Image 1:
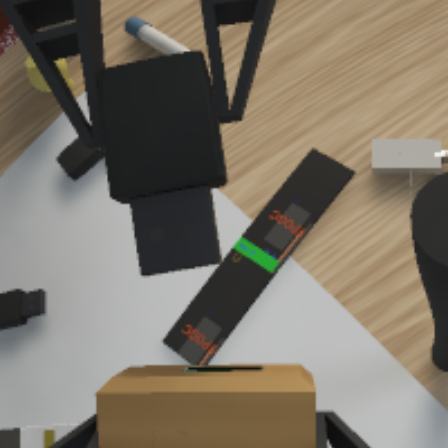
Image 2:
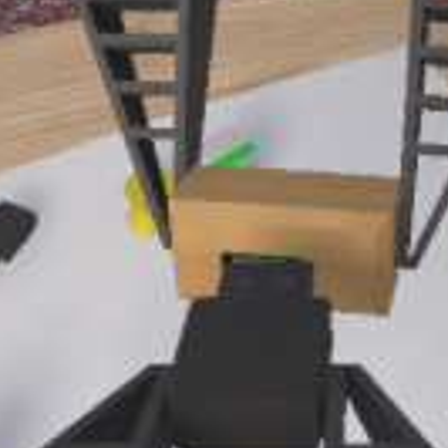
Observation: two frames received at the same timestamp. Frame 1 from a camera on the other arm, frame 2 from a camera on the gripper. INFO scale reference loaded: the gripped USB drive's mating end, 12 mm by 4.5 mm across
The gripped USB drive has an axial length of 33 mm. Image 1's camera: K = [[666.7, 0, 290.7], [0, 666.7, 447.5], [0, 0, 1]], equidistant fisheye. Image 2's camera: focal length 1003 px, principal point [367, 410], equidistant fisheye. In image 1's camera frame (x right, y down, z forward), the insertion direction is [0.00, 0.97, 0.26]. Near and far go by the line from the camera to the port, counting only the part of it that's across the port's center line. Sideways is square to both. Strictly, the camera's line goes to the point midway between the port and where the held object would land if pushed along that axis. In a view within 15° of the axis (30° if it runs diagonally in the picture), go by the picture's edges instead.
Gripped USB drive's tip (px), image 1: [182, 269]
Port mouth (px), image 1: [223, 368]
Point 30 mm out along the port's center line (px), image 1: [222, 186]
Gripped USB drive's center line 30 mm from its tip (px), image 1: [155, 81]
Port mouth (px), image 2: [262, 270]
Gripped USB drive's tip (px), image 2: [270, 275]
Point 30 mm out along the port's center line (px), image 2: [207, 382]
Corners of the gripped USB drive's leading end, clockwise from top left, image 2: [223, 261], [315, 260], [316, 290], [226, 291]
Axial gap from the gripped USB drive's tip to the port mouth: 16 mm
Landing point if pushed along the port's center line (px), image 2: [295, 222]
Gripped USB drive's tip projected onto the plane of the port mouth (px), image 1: [184, 376]

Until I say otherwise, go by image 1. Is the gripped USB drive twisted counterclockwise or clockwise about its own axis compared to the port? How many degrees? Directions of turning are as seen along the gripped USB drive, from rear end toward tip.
Counterclockwise, 1°

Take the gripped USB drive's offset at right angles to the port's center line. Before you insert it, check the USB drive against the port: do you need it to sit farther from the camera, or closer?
Farther

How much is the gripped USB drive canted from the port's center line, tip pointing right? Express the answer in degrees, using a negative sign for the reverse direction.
8
